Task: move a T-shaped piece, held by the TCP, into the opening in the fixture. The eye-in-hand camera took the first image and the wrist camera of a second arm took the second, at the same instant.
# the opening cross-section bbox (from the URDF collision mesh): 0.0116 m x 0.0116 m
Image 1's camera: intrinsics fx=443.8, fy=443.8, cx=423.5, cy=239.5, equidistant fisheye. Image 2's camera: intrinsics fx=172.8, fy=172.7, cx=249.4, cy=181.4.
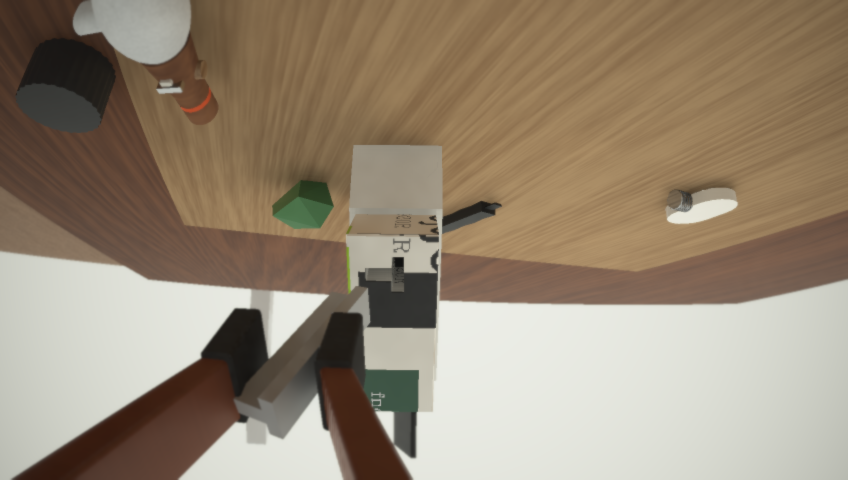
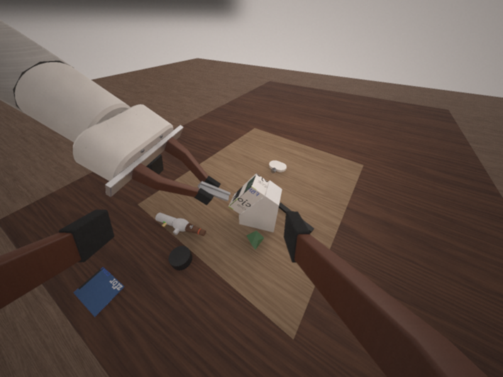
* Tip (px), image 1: x=350, y=301
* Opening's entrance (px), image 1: x=384, y=275
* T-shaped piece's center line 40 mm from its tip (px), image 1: x=271, y=394
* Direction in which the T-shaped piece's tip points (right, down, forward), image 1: [0.31, -0.41, 0.86]
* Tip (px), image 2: x=228, y=197
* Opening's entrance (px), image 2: x=234, y=197
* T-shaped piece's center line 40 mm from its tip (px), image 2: x=203, y=188
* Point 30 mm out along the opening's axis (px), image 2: x=218, y=187
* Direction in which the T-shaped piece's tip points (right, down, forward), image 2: [0.77, 0.37, 0.52]
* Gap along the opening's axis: 10.3 mm
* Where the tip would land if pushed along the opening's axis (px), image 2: x=233, y=201
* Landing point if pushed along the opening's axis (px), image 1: x=355, y=286
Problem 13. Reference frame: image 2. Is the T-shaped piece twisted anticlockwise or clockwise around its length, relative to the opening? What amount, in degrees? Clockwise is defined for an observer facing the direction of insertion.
0 degrees
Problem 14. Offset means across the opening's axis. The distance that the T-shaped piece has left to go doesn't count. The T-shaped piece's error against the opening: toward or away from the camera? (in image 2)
Toward
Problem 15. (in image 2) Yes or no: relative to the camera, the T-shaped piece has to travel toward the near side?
No
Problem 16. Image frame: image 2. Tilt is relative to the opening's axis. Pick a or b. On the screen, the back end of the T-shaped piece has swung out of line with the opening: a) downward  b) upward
a
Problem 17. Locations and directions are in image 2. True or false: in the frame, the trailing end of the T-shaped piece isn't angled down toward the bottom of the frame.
False
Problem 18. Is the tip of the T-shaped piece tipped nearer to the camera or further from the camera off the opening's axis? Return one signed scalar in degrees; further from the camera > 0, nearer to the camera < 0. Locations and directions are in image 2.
17
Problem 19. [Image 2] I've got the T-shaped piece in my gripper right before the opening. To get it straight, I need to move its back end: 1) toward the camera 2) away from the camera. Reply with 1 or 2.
2
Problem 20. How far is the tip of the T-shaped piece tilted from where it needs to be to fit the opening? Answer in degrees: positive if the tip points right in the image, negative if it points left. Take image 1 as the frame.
+17°
